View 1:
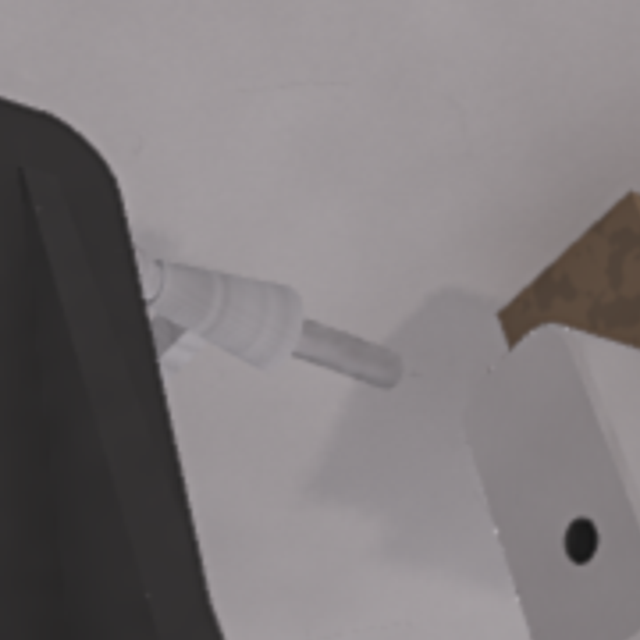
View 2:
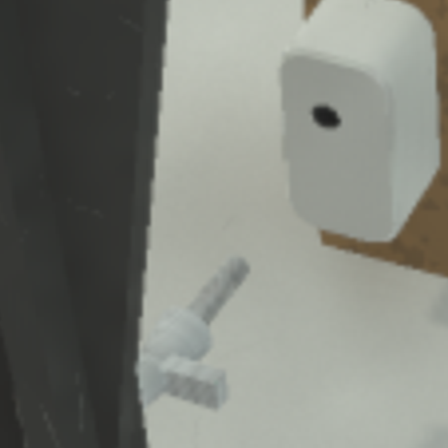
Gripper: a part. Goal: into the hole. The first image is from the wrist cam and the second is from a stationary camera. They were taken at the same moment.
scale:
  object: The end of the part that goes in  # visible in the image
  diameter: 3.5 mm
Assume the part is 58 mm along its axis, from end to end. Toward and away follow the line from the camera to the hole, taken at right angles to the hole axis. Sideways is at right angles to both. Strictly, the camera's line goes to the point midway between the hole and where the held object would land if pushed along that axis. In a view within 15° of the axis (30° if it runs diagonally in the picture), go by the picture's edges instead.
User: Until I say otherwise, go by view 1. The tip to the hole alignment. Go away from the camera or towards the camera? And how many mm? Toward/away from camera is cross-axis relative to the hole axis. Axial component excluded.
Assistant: towards, 4.0 mm
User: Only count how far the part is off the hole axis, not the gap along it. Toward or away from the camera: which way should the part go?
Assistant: Toward the camera
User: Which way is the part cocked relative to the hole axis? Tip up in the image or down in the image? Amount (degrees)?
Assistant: down, 3°
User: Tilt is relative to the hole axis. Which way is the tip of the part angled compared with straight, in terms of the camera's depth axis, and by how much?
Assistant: Away from the camera, 3°
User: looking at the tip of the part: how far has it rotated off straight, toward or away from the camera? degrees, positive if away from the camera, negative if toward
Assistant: +3°
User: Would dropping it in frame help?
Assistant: Yes
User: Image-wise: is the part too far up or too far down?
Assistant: Too far up
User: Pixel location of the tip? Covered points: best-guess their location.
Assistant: [390, 370]
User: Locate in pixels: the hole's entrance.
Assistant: [581, 540]
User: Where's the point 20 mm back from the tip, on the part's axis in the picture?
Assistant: [203, 301]
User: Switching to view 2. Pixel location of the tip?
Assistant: [238, 265]
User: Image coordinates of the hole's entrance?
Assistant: [326, 117]
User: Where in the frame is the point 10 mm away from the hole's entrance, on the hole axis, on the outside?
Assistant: [292, 165]
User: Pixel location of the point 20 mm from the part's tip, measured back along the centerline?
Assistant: [154, 371]
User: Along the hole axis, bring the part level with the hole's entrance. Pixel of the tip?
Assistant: [306, 166]
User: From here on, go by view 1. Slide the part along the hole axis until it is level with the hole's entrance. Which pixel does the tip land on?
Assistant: [571, 424]
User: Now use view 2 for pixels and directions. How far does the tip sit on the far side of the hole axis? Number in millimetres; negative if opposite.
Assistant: 10.4
